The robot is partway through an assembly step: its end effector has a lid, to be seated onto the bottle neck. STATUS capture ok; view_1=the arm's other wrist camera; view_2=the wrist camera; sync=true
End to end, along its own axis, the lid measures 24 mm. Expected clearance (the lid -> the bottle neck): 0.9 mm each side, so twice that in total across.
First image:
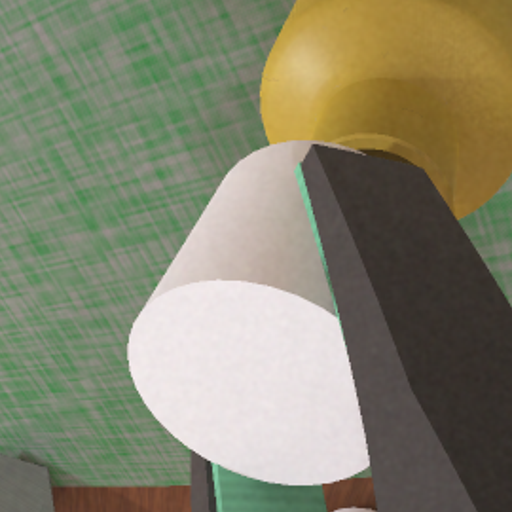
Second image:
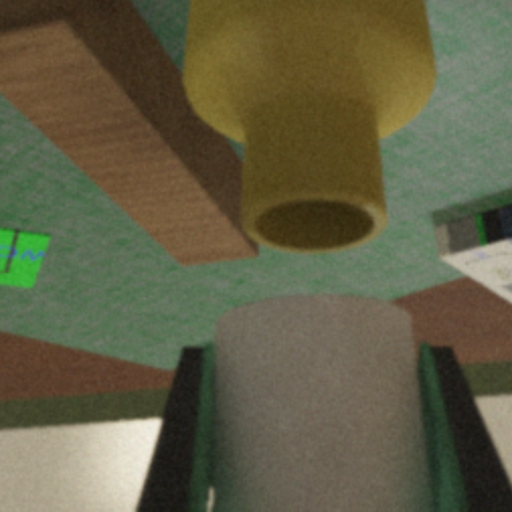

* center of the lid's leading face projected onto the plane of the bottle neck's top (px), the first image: (338, 186)
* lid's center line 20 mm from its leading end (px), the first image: (270, 363)
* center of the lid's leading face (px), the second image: (312, 322)

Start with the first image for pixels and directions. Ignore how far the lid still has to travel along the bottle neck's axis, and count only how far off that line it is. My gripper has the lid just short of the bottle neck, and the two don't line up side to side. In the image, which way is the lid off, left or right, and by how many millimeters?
Left, 4.9 mm

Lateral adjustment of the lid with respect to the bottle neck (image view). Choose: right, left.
Right
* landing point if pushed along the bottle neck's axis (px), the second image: (309, 241)
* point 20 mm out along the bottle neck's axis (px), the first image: (347, 314)
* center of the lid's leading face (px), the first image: (321, 242)
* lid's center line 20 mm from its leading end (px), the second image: (321, 495)

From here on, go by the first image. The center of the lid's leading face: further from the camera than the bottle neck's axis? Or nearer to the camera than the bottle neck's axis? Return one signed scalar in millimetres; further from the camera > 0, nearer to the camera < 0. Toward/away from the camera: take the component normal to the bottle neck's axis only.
-1.7

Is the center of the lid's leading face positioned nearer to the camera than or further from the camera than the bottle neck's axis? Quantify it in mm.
nearer, 1.7 mm
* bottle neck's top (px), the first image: (372, 208)
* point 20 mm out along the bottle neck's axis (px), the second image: (319, 379)

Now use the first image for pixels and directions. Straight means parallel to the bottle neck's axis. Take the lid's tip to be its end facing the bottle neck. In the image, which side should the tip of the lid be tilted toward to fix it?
Left

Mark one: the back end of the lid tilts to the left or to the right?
left
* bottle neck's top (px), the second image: (314, 226)
